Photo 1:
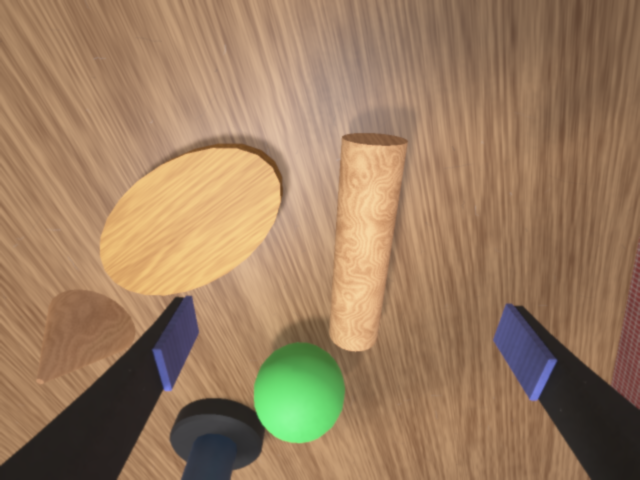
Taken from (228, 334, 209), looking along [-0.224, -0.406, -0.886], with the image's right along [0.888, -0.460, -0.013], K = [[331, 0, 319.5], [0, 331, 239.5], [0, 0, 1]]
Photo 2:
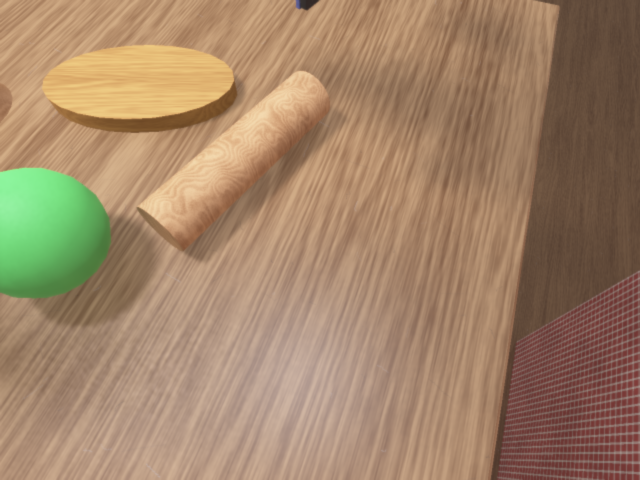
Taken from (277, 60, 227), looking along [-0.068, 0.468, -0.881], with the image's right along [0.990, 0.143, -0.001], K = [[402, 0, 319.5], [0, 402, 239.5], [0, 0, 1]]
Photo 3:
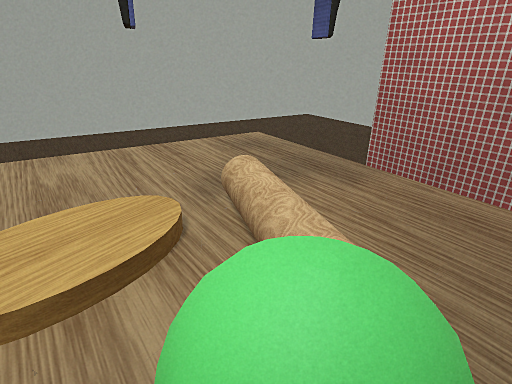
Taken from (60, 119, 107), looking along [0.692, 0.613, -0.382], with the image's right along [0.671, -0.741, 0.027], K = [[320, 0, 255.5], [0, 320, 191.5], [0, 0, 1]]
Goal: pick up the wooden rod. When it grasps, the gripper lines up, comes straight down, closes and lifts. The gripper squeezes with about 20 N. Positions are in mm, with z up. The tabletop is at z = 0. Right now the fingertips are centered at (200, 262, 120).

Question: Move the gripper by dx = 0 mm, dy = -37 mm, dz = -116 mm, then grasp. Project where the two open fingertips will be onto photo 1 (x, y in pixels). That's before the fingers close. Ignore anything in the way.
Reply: (284, 241) and (434, 245)

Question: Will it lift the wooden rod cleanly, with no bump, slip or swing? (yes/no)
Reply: yes

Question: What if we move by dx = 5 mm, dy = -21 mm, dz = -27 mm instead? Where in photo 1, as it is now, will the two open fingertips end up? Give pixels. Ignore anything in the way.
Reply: (256, 302) and (493, 308)

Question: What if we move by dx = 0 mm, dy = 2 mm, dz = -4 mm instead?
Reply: (196, 302) and (492, 310)

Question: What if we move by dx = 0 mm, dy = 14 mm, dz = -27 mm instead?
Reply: (197, 245) and (459, 251)

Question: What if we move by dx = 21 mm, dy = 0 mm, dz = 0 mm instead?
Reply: (246, 291) and (562, 299)

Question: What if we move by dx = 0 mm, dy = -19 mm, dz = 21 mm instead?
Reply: (211, 400) and (544, 409)

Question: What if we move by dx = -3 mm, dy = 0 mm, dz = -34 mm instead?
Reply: (216, 265) and (454, 271)

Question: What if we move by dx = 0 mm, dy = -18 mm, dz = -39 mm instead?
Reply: (247, 286) and (469, 292)
